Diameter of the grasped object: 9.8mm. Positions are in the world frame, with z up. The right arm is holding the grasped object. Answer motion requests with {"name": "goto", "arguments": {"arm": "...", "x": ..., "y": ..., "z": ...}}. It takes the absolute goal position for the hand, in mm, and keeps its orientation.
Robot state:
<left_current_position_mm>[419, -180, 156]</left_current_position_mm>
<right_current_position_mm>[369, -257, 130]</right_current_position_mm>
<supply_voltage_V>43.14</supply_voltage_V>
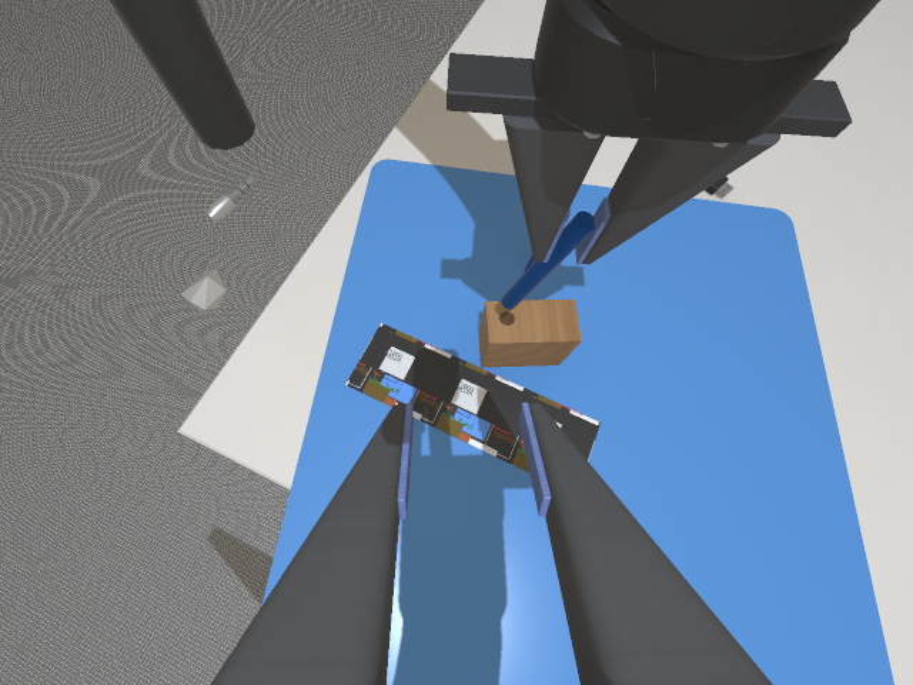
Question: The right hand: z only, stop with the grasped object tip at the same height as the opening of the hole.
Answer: {"name": "goto", "arguments": {"arm": "right", "x": 369, "y": -257, "z": 101}}
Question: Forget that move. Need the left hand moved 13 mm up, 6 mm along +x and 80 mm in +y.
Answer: {"name": "goto", "arguments": {"arm": "left", "x": 425, "y": -100, "z": 169}}
